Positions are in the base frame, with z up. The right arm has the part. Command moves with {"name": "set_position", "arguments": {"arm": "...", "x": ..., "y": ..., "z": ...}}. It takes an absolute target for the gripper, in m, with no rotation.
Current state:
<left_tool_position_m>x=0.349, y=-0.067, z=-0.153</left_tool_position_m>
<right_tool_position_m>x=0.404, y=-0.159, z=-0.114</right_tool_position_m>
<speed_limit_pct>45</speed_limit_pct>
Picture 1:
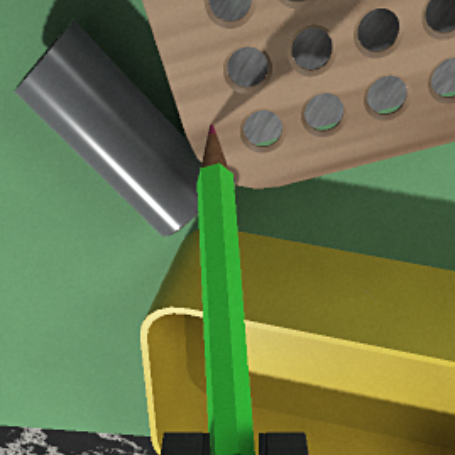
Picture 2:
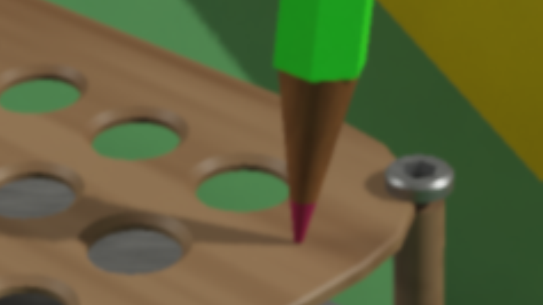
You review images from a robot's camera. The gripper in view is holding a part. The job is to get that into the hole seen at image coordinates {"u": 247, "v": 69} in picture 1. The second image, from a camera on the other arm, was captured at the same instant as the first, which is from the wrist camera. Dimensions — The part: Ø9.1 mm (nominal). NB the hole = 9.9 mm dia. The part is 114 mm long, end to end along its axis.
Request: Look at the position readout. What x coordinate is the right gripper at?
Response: 0.404
